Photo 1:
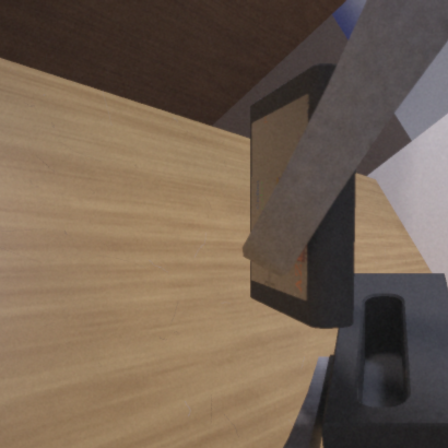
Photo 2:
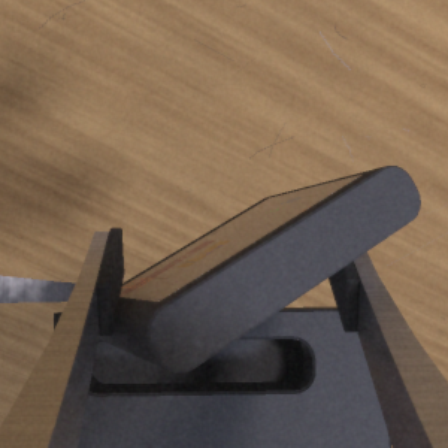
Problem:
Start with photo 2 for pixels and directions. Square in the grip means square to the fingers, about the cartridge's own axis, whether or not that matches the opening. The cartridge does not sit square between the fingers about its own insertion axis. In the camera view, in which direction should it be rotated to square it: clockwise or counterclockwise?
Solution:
Clockwise
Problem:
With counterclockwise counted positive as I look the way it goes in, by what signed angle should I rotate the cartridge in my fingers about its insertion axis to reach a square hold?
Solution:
-29°
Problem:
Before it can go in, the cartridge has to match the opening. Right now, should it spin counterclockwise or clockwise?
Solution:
clockwise
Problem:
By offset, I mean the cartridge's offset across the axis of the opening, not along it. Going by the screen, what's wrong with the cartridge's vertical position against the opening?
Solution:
It's high
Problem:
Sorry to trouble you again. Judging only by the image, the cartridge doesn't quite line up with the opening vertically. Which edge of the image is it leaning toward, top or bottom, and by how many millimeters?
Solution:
Top, 20.4 mm
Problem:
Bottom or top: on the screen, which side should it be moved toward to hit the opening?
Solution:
bottom
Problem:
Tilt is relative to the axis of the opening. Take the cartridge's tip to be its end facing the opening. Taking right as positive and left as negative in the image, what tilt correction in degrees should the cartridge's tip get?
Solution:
18°
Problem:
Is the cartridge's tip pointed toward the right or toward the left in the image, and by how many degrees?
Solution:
Toward the left, 18°
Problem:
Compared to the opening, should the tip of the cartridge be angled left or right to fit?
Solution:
Right.
